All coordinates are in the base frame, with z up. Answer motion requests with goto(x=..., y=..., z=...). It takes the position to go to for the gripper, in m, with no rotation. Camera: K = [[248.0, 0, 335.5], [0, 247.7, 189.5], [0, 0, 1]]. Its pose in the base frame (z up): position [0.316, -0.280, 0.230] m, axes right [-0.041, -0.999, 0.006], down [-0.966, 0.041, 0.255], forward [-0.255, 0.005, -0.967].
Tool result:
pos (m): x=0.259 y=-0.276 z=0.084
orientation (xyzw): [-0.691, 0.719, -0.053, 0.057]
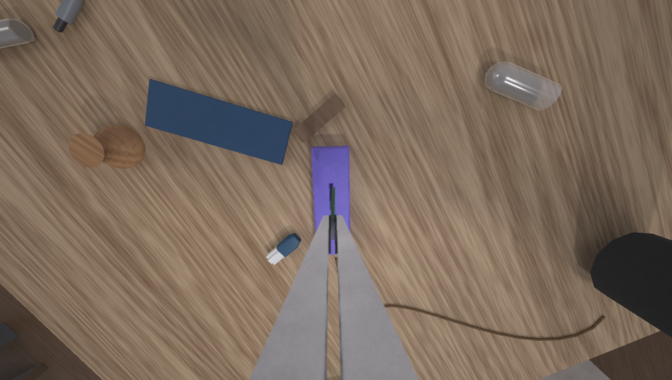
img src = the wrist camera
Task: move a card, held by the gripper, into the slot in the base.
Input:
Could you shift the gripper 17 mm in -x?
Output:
goto(x=0.242, y=-0.276, z=0.084)

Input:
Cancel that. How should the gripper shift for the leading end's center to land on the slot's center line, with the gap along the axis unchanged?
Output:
goto(x=0.250, y=-0.273, z=0.084)
